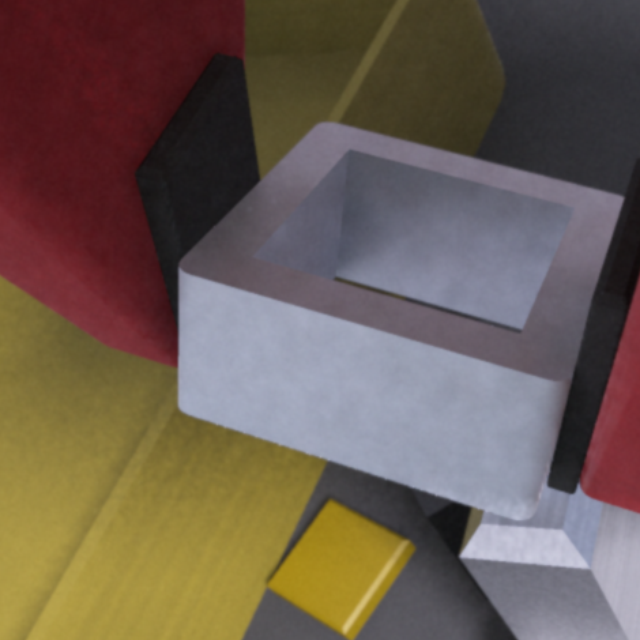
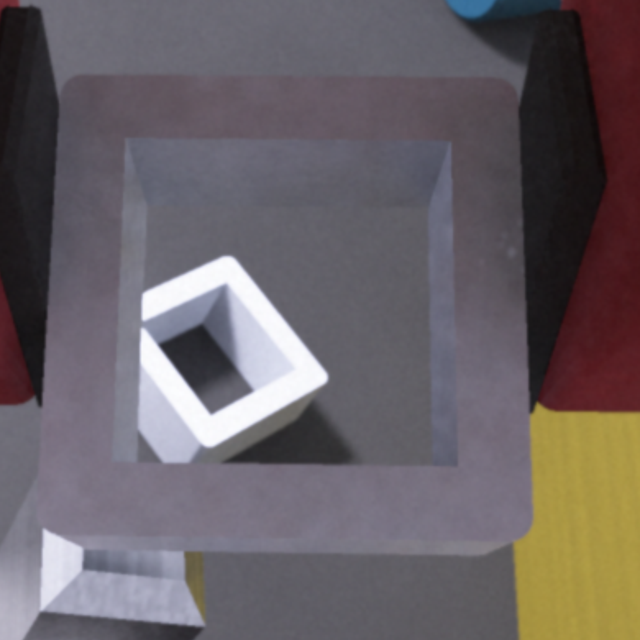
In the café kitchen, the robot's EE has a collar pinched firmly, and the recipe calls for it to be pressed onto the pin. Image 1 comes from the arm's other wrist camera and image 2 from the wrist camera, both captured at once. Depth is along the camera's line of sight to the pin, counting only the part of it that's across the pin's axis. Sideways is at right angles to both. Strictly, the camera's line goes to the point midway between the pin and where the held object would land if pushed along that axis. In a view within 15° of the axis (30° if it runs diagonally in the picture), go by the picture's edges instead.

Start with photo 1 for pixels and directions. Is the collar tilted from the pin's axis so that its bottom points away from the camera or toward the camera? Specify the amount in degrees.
3° toward
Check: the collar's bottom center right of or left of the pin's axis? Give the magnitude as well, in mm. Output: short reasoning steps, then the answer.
Bottom at [403, 364], pin at [529, 489]
Gap along the axis ≈ 19.2 mm
Pushed straight on, it lands at [493, 508]
Its miss has a component of 41.1 px left
Scale that way ≈ 12.91 px/mm
Offset = 41.1 / 12.91 = 3.2 mm
Final answer: 3.2 mm left
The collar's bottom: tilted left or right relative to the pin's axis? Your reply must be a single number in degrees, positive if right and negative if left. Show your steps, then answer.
Bottom at [403, 364]
10 mm back along its center line: [424, 232]
If it were straight, that would be at [342, 266]
The difference has a component of 87.9 px right
At about 16.87 px/mm, that's 87.9 / 16.87 = 5.2 mm
Its top leans asin(5.2 / 10) = 31° that way, so its bottom points left
Final answer: -31
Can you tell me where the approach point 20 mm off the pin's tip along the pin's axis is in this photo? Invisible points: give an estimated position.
[442, 334]
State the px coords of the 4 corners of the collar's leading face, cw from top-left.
[311, 243], [598, 324], [529, 528], [171, 413]
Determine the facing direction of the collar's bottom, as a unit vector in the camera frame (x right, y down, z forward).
[-0.11, 0.80, 0.58]
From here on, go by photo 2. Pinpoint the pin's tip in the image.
[134, 526]
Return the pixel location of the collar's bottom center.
[285, 344]
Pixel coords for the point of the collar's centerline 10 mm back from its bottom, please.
[286, 297]
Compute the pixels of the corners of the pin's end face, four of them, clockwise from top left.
[84, 474], [182, 486], [184, 580], [82, 569]
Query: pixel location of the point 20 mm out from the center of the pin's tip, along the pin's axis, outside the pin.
[247, 357]
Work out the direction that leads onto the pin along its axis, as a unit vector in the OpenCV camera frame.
[-0.37, 0.57, 0.74]
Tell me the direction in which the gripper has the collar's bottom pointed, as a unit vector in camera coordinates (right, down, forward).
[0.01, 0.25, 0.97]
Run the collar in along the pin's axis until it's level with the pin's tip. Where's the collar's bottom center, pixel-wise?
[172, 505]
